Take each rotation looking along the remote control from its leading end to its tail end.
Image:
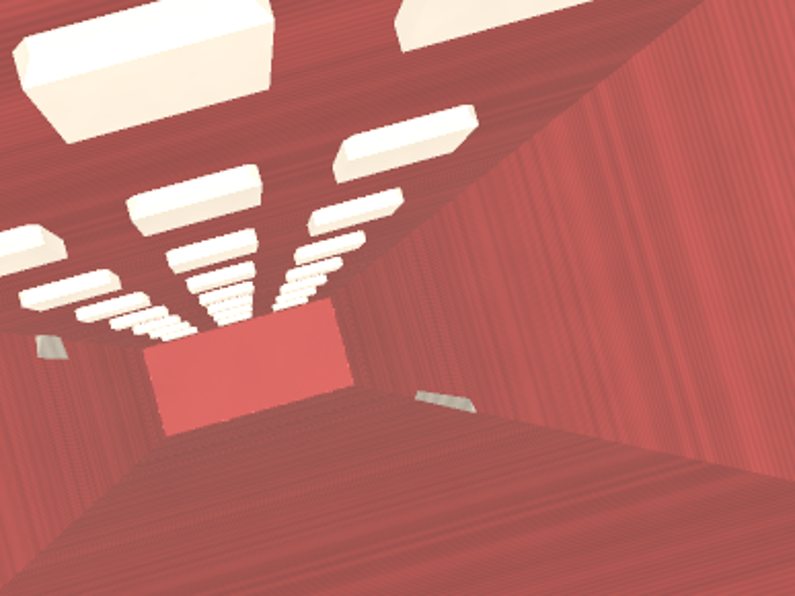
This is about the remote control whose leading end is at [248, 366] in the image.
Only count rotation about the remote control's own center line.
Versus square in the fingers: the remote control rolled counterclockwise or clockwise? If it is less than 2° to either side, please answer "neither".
Clockwise

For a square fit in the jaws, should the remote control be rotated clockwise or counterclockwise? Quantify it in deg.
15.5° counterclockwise
